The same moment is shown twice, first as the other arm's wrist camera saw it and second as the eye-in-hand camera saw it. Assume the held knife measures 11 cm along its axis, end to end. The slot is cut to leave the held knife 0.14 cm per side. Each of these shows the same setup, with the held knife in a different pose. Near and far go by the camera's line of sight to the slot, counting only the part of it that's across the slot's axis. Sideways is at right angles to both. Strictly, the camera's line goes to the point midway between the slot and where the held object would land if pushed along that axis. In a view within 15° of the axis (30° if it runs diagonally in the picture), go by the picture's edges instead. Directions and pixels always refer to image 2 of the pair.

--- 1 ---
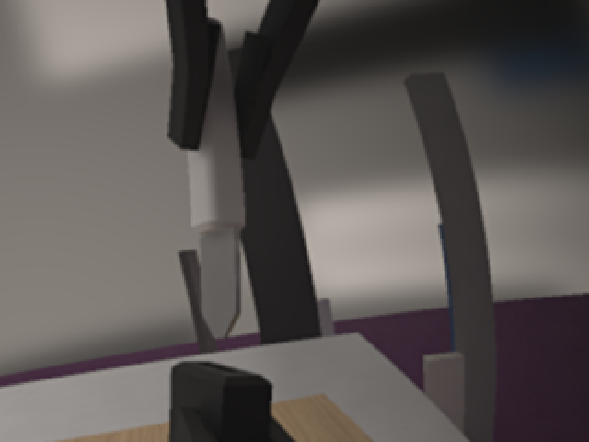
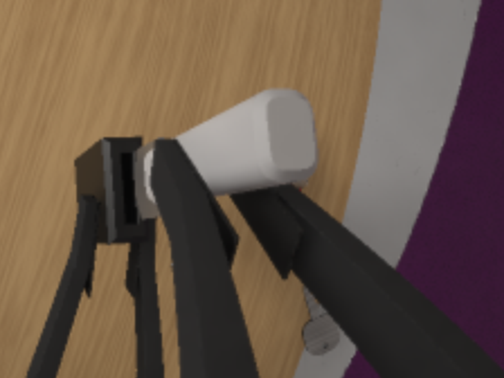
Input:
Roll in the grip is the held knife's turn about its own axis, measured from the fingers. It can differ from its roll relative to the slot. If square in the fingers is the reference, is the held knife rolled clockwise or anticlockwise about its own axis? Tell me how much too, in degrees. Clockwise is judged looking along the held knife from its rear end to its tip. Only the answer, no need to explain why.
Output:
0°

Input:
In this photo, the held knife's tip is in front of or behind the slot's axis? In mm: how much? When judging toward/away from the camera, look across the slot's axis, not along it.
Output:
0.0 mm
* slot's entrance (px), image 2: (129, 188)

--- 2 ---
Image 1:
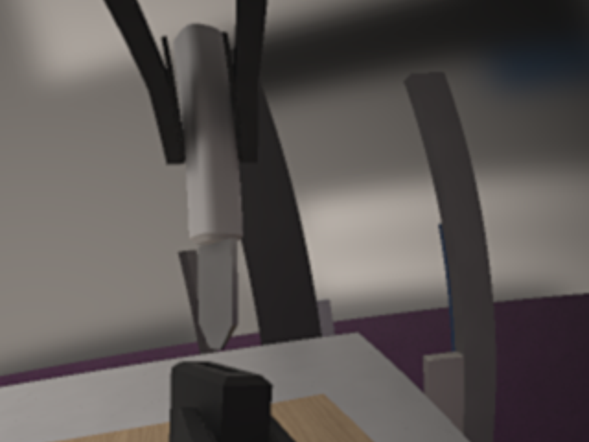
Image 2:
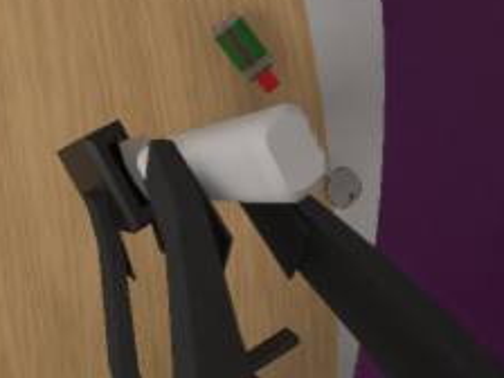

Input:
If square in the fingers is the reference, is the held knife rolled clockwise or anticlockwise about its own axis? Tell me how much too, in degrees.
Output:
27° anticlockwise

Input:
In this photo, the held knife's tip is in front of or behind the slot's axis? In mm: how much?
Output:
1.0 mm in front
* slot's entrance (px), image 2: (130, 174)

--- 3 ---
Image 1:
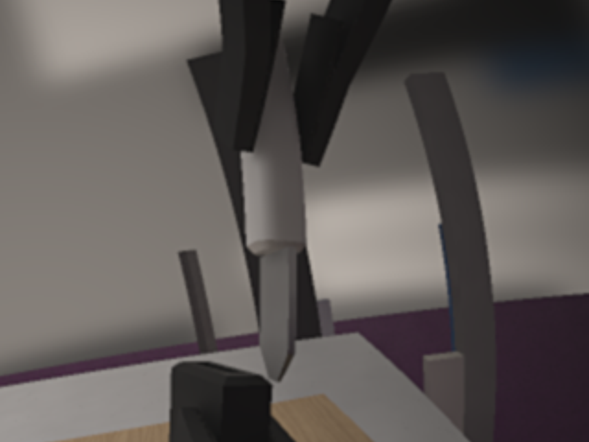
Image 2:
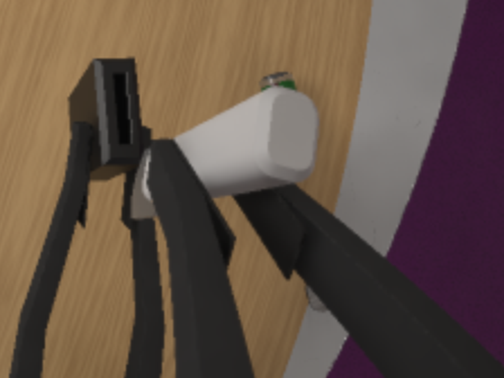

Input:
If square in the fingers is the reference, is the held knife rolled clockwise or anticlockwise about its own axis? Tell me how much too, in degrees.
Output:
15° clockwise
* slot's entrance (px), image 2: (122, 107)

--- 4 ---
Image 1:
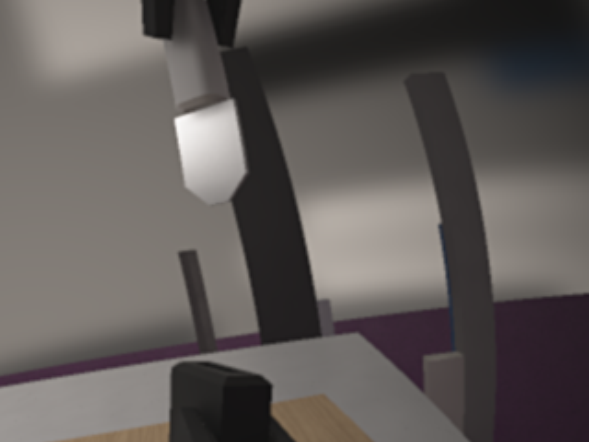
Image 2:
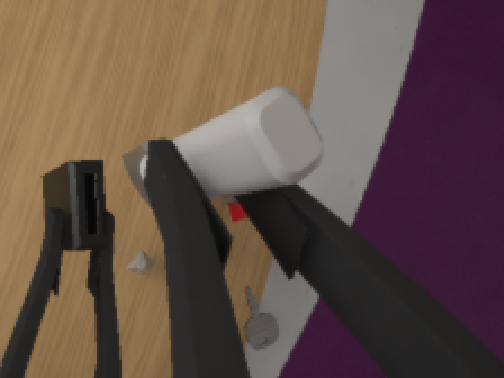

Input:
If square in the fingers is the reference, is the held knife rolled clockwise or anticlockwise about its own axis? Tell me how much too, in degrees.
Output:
29° anticlockwise

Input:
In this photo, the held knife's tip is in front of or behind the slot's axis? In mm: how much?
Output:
2.9 mm behind
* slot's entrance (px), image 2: (91, 203)
